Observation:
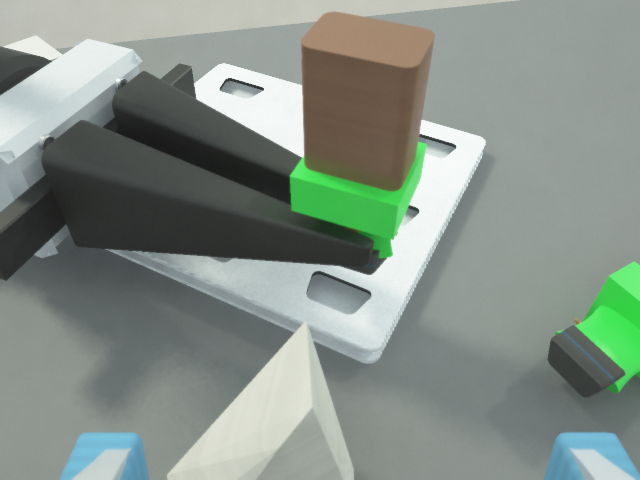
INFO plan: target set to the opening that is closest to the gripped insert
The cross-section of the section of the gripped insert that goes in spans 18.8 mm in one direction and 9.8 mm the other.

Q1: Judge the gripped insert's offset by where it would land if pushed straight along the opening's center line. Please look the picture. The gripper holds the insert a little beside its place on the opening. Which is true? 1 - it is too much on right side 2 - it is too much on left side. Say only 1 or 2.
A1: 1
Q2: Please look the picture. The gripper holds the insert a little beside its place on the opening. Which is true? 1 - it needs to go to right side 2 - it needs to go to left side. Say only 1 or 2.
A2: 2
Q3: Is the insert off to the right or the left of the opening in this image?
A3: The right
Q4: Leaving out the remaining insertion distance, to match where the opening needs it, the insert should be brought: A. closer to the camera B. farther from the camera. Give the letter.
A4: B
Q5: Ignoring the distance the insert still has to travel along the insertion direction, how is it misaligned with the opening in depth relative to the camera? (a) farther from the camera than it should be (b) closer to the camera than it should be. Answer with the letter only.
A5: b
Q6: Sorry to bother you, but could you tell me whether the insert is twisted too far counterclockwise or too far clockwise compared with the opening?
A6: Counterclockwise
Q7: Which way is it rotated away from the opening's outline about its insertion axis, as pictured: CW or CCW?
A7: CCW
